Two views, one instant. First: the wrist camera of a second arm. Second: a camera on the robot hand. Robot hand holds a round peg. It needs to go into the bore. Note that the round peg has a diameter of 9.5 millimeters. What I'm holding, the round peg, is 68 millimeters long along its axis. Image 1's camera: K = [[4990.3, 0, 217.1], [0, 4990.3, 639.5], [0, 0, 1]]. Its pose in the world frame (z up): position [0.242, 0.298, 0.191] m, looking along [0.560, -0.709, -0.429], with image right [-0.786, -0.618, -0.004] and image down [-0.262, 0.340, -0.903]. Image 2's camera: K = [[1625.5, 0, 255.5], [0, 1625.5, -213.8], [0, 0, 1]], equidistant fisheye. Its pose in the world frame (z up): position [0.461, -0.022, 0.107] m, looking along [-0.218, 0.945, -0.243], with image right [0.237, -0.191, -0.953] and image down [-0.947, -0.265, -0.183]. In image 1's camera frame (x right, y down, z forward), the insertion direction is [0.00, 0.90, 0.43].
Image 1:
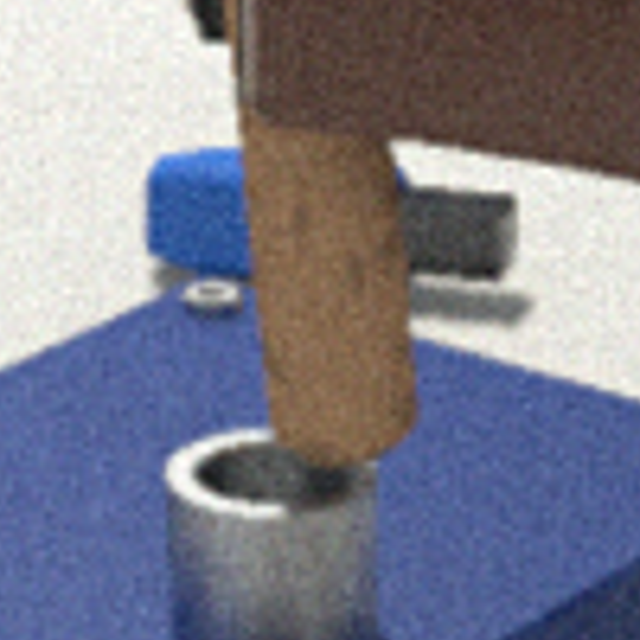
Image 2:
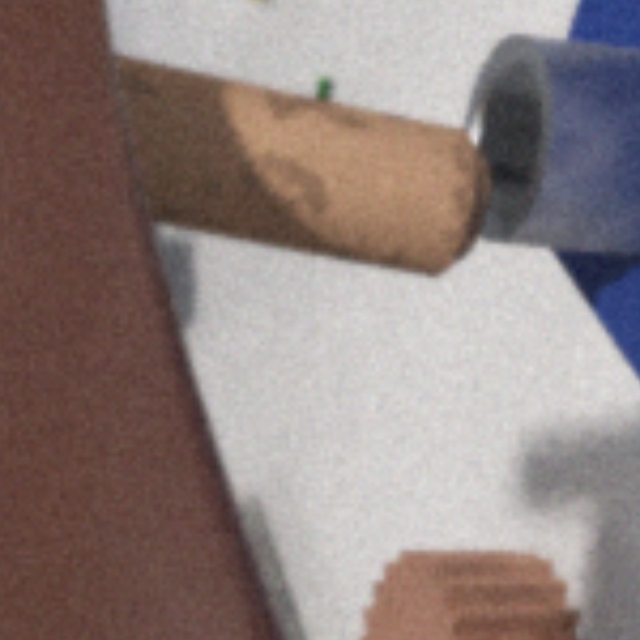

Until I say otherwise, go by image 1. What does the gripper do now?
Tilt the round peg's rear end 6° right and 4° away from the camera, pivoting on its tip. Move the round peg 5 mm left. Then guide it straight in.
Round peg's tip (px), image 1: x=346, y=442
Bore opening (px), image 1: x=273, y=472
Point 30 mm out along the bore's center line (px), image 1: x=273, y=24
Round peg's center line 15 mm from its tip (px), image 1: x=325, y=230
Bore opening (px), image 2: x=504, y=137
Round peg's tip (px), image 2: x=470, y=207
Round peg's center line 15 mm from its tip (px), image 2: x=240, y=161
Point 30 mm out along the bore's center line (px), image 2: x=38, y=74
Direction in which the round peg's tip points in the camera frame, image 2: [0.96, 0.24, 0.14]
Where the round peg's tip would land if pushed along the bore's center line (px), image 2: x=500, y=210
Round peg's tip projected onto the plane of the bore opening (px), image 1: x=346, y=472

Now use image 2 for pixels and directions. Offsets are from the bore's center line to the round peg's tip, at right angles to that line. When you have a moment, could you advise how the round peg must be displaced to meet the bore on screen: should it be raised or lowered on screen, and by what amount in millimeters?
Raised, 5 mm

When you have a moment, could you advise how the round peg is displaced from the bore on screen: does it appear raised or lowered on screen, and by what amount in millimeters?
Lowered, 5 mm
